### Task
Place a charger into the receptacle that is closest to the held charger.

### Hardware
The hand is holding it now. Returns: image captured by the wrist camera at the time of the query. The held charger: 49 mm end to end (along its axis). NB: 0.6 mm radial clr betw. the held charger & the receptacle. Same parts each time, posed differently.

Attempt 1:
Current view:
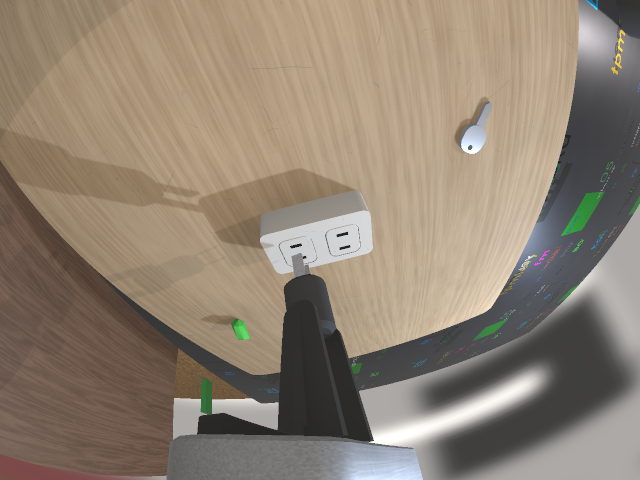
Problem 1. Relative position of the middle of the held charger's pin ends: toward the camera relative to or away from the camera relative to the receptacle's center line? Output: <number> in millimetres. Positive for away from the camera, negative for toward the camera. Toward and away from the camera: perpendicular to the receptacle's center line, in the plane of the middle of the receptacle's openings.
-5
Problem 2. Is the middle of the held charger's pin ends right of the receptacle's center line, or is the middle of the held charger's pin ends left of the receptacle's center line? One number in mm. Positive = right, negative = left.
0
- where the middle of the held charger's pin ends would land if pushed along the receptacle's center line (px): (298, 247)

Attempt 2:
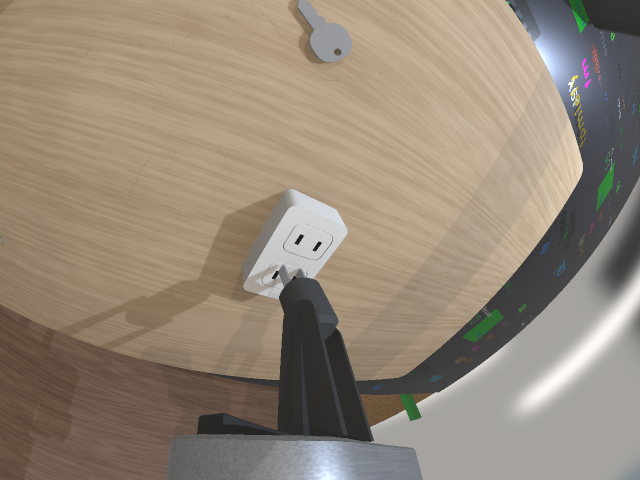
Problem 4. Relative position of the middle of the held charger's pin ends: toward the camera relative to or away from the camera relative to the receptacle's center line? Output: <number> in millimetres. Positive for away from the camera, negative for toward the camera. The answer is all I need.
-7
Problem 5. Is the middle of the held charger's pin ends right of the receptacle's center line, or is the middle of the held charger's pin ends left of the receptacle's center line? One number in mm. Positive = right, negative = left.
4
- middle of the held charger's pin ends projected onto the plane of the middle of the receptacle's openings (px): (289, 268)

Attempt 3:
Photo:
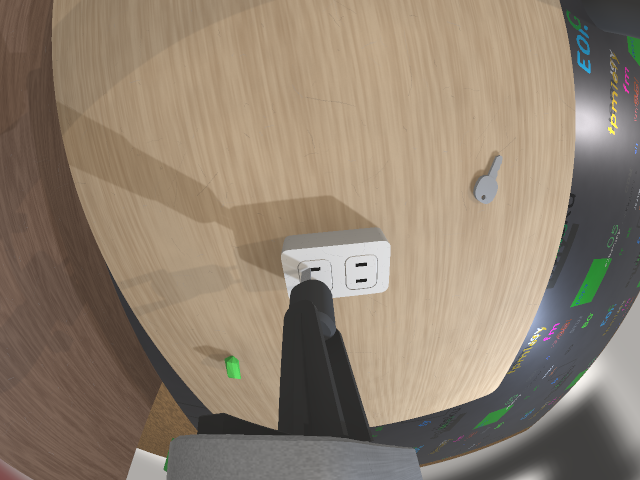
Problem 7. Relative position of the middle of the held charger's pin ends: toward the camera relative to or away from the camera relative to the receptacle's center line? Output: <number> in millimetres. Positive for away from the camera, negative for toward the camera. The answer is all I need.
-1
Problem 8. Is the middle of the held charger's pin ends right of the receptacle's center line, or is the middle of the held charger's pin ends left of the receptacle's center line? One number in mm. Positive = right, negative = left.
-3
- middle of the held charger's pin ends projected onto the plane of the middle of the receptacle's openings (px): (311, 276)

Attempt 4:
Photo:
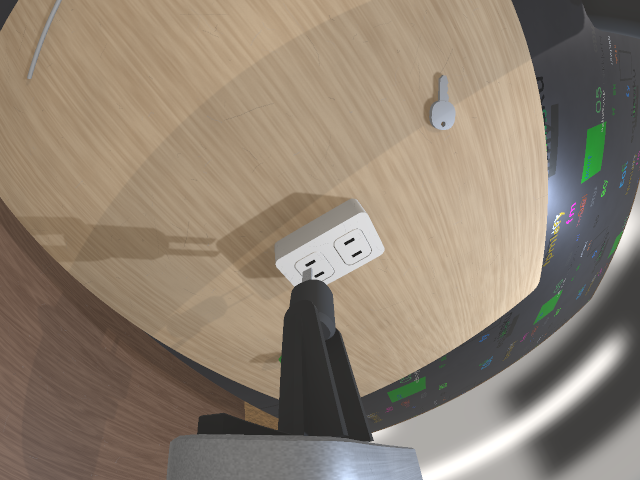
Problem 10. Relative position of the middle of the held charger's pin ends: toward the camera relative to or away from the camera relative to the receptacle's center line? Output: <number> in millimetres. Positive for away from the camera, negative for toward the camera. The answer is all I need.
-4
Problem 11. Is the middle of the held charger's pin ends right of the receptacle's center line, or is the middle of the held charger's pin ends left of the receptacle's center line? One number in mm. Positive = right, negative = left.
-3
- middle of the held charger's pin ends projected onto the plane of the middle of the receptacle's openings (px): (309, 266)

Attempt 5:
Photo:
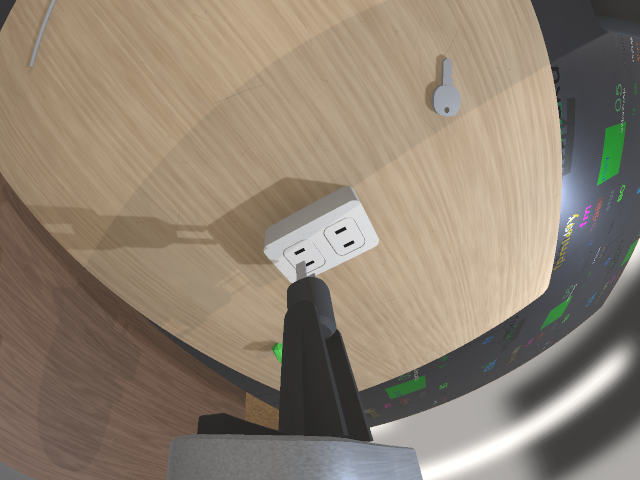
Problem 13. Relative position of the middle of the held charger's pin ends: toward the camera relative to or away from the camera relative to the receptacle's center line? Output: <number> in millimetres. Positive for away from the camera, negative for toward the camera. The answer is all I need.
0
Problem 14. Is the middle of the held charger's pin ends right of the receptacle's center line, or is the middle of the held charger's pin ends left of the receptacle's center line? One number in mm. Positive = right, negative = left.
0
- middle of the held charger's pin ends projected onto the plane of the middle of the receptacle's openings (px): (304, 257)

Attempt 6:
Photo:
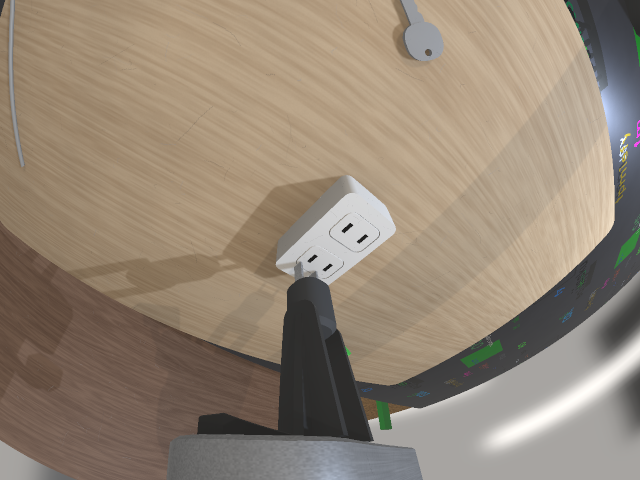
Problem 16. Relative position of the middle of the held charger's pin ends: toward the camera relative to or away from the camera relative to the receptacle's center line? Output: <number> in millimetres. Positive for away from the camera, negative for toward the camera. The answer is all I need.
4
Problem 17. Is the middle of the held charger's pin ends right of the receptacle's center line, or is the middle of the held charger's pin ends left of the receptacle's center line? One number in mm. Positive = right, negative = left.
-9
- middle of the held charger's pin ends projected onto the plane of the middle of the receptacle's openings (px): (305, 268)

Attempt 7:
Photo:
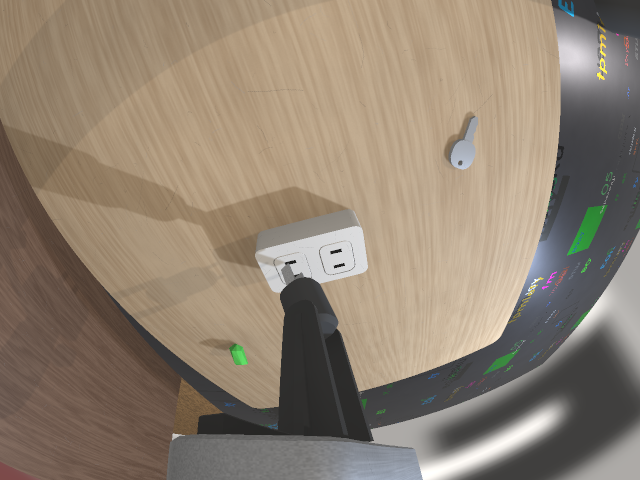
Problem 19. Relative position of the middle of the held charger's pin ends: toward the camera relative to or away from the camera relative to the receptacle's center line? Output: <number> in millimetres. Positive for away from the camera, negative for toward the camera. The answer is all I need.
-5
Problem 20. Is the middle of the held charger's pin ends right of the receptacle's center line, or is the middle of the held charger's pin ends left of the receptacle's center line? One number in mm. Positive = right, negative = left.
-1
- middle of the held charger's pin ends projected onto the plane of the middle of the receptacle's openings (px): (291, 263)

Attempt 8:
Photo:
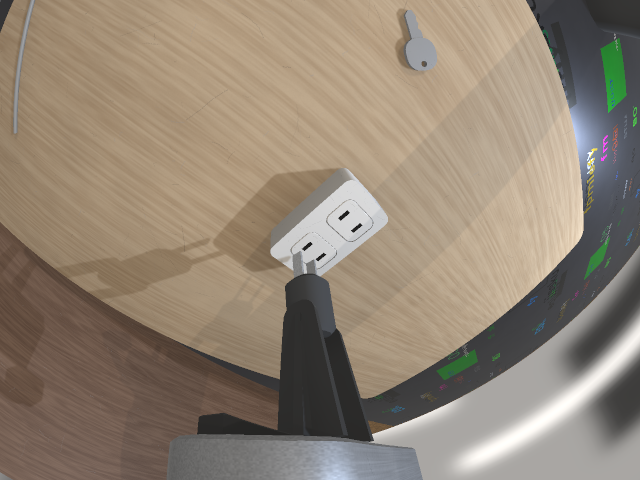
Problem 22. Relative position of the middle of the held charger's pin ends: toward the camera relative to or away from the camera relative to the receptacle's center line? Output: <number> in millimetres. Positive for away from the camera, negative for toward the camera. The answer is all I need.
-3
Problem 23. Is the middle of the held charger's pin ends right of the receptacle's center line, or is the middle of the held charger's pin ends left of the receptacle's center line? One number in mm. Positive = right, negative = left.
-7
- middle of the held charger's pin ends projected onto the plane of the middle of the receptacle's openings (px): (302, 249)
